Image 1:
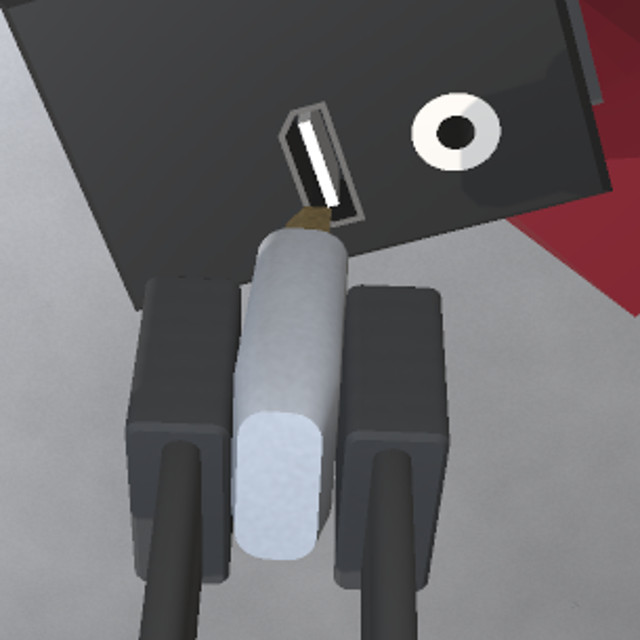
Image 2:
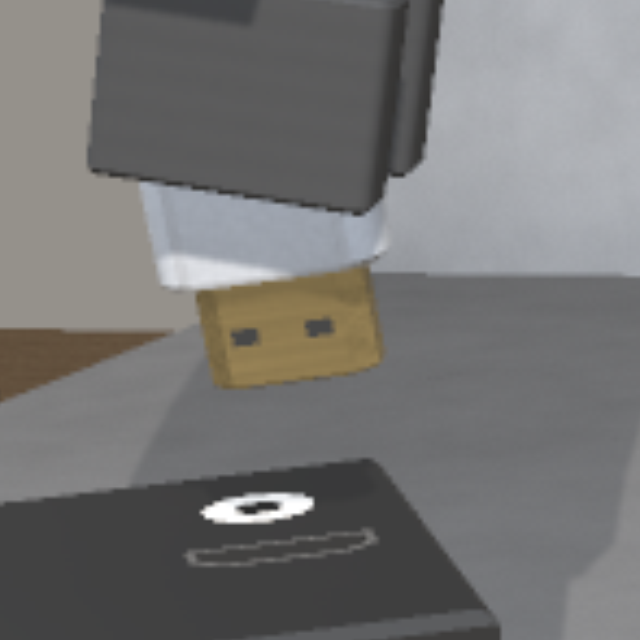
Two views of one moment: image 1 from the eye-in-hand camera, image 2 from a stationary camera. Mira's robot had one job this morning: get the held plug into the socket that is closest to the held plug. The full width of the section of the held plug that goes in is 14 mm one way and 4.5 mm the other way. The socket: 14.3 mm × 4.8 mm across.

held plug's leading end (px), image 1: (306, 266)
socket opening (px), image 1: (318, 168)
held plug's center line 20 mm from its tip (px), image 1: (292, 374)
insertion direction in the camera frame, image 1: [0.01, -0.47, 0.88]
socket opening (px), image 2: (282, 550)
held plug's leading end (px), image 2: (298, 375)
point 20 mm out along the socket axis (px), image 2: (258, 314)
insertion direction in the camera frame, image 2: [0.08, 0.96, 0.27]
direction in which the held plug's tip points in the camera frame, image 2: [0.17, 0.94, 0.31]
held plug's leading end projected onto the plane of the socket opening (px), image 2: (315, 552)
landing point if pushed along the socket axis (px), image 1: (308, 190)
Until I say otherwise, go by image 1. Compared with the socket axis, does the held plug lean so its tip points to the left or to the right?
right
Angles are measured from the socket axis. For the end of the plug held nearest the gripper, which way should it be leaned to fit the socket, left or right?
right
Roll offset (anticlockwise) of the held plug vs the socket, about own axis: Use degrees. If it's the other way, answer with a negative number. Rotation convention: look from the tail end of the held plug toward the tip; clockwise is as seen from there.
-20
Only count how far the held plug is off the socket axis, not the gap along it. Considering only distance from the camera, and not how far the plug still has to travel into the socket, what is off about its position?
It is too far from the camera
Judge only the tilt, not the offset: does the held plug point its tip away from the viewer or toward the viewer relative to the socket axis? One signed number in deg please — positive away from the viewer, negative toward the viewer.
5
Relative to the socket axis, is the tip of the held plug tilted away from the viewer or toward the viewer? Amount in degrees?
5° away
